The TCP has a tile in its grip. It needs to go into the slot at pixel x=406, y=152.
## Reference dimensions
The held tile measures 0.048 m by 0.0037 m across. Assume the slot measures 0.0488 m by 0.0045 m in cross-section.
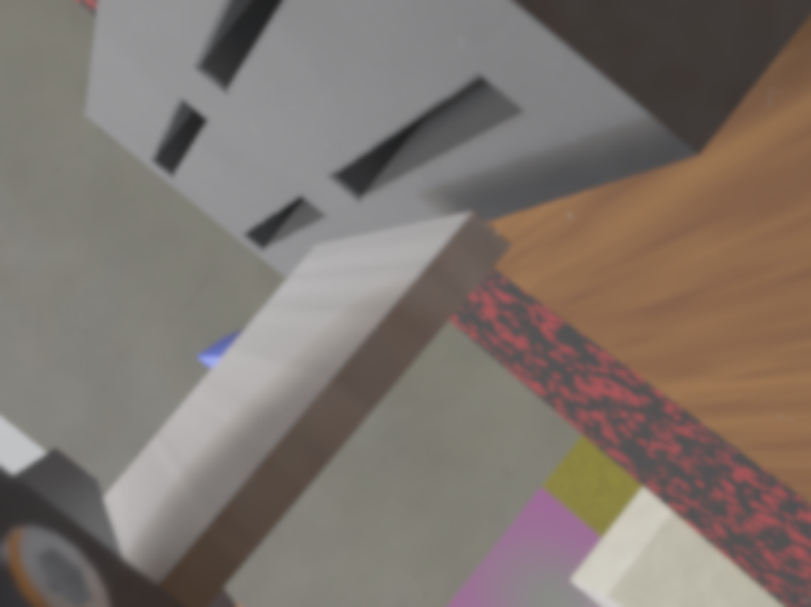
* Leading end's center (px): (392, 244)
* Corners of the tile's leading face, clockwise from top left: (316, 244), (473, 209), (513, 244), (341, 265)
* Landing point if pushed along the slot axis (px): (466, 150)
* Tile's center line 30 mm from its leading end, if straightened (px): (183, 504)
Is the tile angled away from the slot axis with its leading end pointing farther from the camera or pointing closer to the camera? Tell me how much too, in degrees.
Closer, 2°
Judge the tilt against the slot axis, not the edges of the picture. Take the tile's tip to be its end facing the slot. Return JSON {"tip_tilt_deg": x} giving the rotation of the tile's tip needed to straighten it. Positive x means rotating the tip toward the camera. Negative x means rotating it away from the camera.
{"tip_tilt_deg": -2}
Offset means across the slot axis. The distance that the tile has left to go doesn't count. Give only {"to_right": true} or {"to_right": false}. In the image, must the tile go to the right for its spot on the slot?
{"to_right": false}
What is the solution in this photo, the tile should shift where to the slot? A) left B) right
A
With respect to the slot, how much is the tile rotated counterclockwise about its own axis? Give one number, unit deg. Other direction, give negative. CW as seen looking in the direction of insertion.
-2
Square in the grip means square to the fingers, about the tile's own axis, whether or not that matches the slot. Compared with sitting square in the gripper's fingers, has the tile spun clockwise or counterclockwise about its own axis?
Counterclockwise
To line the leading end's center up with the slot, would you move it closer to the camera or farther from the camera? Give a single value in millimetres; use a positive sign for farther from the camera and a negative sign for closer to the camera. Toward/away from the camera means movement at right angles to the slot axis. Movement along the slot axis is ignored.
10
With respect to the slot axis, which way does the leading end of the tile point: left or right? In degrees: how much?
Right, 1°
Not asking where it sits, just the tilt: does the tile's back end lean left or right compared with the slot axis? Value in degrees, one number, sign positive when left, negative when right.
1
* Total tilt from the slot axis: 3°
